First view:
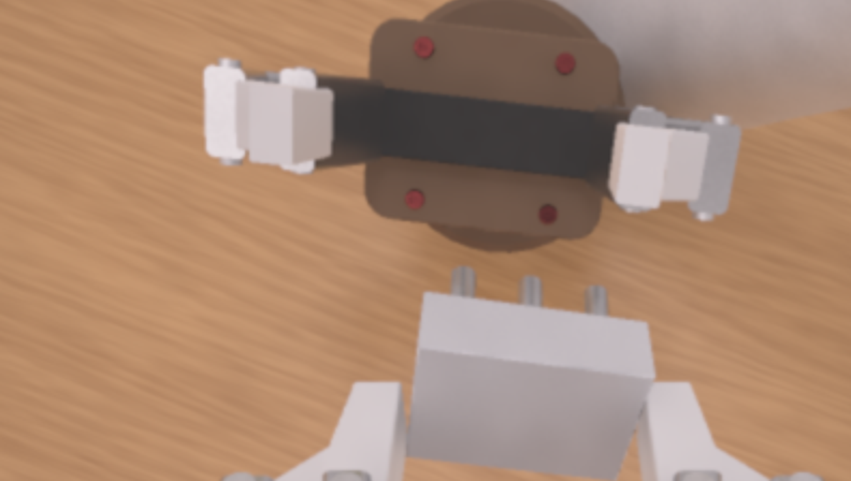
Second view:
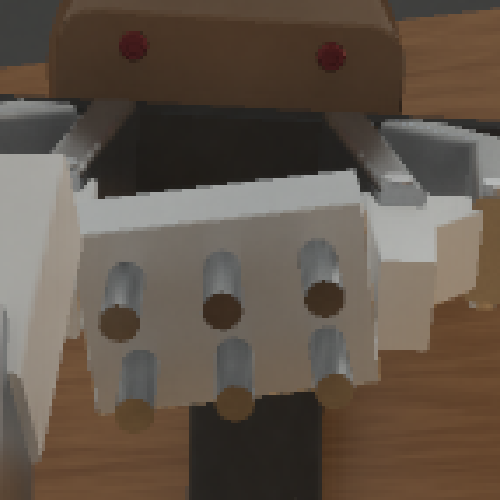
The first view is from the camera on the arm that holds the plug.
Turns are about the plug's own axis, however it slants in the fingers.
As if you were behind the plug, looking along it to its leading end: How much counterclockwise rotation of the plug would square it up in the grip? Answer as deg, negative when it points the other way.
10
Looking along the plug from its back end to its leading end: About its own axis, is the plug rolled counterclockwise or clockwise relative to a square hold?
Clockwise
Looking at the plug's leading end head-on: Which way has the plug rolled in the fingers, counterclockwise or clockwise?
Counterclockwise
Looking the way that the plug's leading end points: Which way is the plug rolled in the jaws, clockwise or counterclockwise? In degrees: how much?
10 deg clockwise
